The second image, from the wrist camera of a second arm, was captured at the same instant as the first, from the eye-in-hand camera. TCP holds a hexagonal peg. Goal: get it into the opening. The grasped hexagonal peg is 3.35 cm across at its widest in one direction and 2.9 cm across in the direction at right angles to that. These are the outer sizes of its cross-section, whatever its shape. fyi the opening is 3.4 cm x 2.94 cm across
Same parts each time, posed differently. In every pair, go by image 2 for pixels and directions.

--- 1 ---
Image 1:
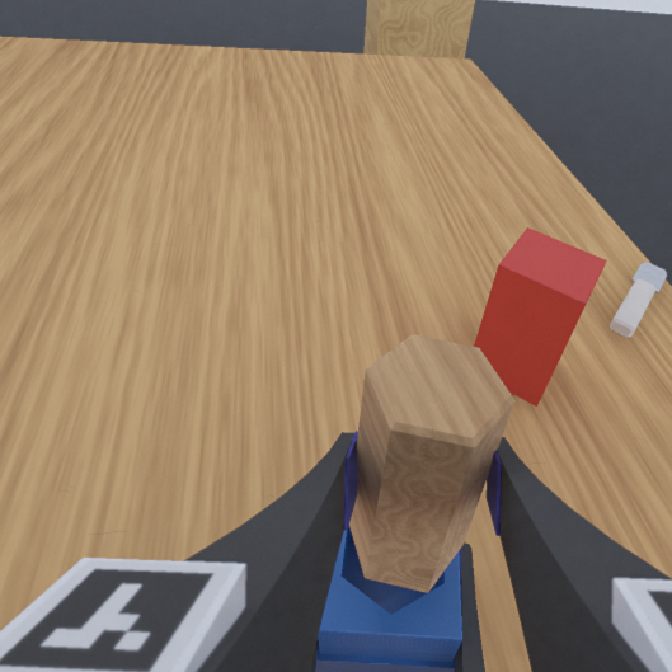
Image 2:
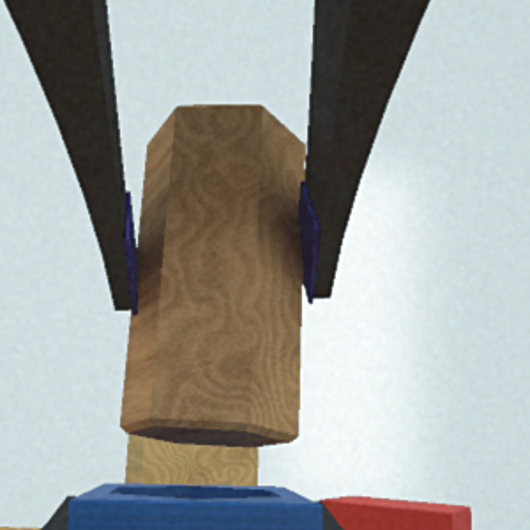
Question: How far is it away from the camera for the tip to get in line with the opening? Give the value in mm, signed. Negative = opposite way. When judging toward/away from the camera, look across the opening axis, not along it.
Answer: -0.2
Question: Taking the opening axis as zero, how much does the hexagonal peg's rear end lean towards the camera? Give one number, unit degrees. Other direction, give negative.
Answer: -6
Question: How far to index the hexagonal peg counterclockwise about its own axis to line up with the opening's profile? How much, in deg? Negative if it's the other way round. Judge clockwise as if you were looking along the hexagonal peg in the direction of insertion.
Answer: -22
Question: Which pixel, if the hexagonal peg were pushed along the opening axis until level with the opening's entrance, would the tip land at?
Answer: (206, 491)
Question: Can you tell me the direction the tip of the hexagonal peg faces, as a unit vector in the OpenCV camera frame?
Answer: [-0.07, 0.95, -0.30]

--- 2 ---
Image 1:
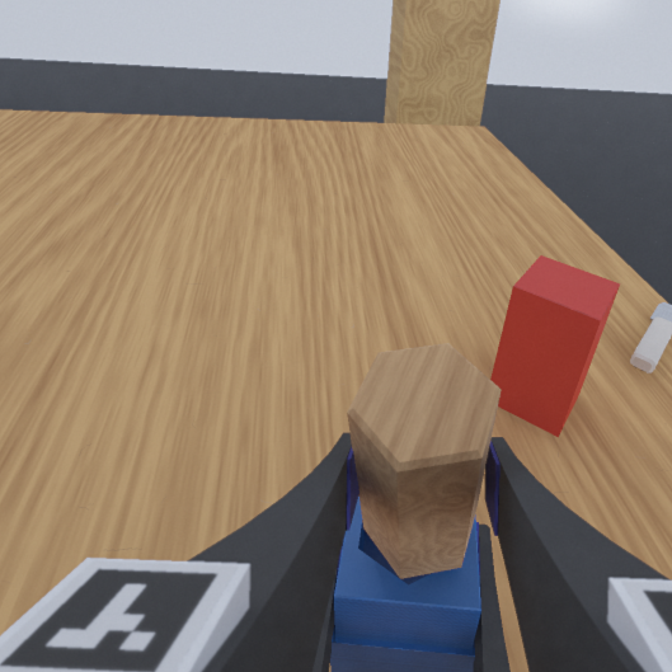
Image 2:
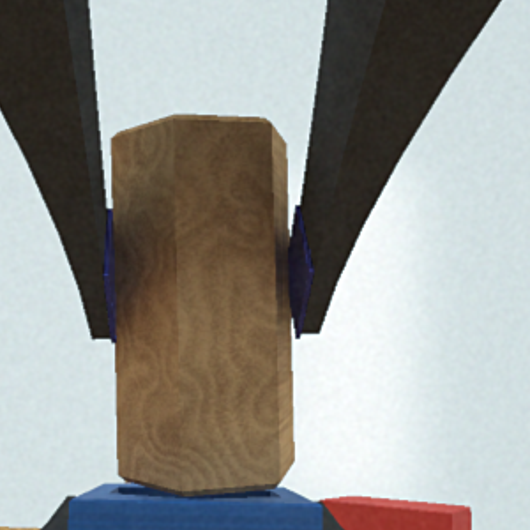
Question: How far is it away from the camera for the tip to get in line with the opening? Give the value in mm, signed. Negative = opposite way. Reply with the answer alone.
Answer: 0.2
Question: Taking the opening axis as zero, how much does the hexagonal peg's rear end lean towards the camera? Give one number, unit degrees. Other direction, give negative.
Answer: 11
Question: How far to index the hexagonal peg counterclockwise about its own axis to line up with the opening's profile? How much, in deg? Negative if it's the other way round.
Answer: 17
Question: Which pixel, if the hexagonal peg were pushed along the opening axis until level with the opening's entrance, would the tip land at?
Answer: (208, 491)
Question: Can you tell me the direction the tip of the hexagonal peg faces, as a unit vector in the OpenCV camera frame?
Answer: [0.02, 1.00, -0.02]

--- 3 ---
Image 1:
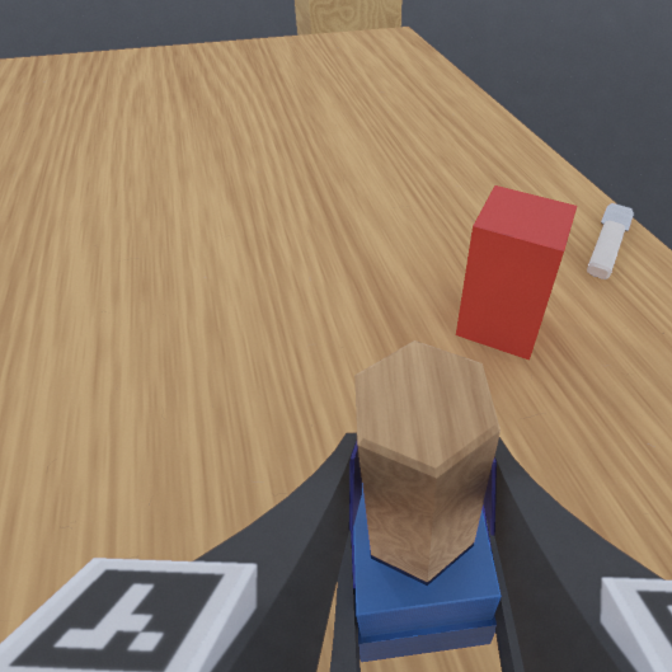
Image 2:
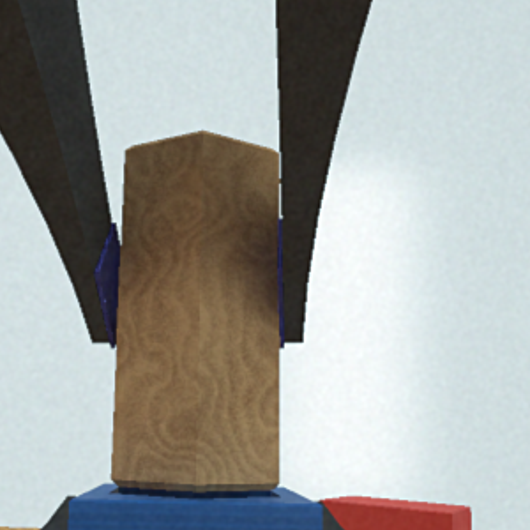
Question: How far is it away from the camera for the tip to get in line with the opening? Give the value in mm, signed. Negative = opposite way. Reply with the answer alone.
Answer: 0.0
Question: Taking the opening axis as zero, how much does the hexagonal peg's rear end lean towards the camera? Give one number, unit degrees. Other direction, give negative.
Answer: 0
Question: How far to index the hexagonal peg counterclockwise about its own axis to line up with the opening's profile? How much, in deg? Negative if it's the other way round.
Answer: 0
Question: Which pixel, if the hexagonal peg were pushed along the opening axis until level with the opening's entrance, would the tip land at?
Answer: (194, 491)
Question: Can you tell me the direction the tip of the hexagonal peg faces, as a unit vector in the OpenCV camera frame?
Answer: [-0.02, 0.98, -0.20]
